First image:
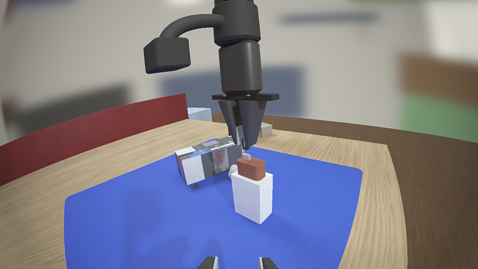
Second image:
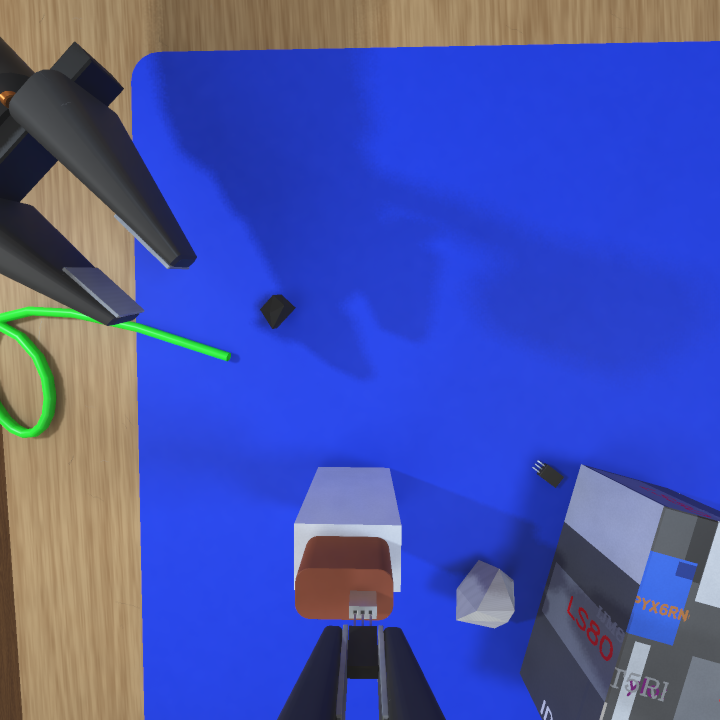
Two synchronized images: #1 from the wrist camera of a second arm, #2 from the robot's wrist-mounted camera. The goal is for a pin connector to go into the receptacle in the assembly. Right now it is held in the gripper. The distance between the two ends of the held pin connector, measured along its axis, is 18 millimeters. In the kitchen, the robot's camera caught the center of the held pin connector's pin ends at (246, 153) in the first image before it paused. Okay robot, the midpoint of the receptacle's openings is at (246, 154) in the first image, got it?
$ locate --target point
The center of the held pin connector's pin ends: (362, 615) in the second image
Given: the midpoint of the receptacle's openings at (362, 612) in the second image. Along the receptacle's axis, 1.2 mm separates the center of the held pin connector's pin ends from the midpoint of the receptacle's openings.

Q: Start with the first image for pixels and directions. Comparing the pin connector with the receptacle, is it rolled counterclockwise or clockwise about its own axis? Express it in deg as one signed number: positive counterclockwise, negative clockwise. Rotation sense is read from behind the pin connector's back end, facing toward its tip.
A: 0

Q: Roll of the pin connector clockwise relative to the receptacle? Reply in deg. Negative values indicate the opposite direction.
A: 0

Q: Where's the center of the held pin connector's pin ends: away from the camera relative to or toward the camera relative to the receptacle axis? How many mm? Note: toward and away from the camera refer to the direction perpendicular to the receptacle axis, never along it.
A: 0.1 mm toward
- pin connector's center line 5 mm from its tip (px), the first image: (246, 149)
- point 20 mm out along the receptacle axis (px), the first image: (245, 138)
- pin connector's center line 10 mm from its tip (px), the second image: (362, 643)
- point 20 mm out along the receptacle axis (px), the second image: (362, 675)
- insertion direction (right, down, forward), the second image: [0.01, -0.02, 1.00]
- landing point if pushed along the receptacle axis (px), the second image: (362, 612)
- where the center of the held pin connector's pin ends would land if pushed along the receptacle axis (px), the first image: (246, 154)

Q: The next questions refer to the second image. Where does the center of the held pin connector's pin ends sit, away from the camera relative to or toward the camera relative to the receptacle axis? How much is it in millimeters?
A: 0.1 mm toward
